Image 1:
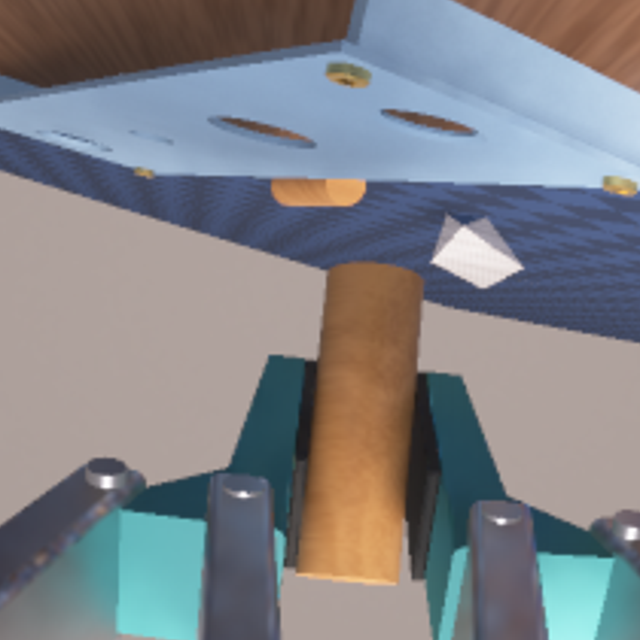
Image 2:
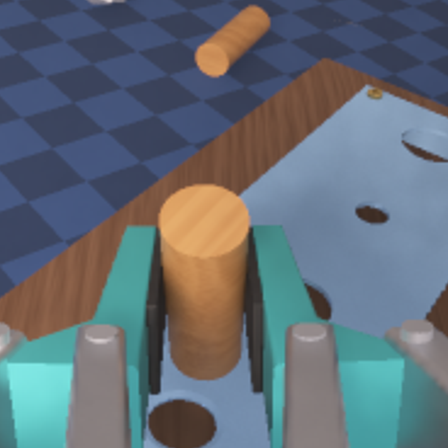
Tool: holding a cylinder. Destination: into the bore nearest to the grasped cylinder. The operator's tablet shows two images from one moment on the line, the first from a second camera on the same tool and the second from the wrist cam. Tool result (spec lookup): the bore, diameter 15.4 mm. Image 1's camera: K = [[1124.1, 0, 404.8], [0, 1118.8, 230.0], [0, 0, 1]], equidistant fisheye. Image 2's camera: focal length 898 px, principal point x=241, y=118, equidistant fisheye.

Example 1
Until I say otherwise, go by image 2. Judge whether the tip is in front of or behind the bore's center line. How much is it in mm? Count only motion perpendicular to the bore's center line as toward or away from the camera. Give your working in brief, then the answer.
Image 2: tip at x=205, y=348, bore at x=182, y=421
Image 1: tip at x=375, y=278, bore at x=427, y=127
Let g be the gap along the axis, d the offset away from image 2's camera, and s the offset to the right in image 2
s ≈ 2.6 mm
In image 2 it looks 15.5 mm out along the axis: 0.62 g + 0.78 d - 0.01 s = 15.5
In image 1 it looks 24.0 mm out along the axis: 0.98 g + 0.19 d - 0.03 s = 24.0
Solving: g = 24.5 mm, d = 0.4 mm
So: Behind, 0.4 mm
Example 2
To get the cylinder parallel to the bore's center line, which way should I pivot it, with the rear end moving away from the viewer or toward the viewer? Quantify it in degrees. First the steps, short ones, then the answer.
If it were straight, the cylinder would be seen about 43° from end-on
It's seen about 28° from end-on
Its rear end leans 43 - 28 = 15° toward the viewer, so its tip points away from the viewer
So: Away, 15 deg
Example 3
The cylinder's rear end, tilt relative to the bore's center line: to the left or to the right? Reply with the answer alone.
Left
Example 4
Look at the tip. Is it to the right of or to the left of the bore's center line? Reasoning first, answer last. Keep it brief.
Tip at x=205, y=348, bore at x=182, y=421
Gap along the axis ≈ 24.5 mm
Pushed straight in, it lands at x=194, y=421
Its miss has a component of 11.6 px to the right
Scale that way ≈ 4.5 px/mm
Offset = 11.6 / 4.5 = 2.6 mm
So: Right
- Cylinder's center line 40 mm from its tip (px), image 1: x=350, y=543
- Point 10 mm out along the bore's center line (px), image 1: x=413, y=190
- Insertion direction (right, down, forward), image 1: [0.22, -0.97, 0.10]
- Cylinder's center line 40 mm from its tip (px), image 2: x=204, y=238
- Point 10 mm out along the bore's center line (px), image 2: x=186, y=393
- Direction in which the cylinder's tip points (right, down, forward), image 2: [-0.03, 0.67, 0.74]
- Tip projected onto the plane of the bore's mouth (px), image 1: x=411, y=123
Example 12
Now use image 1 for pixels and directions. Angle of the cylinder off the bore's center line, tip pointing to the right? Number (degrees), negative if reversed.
-7
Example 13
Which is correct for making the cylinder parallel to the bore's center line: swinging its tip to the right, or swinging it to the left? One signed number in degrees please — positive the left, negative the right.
-7
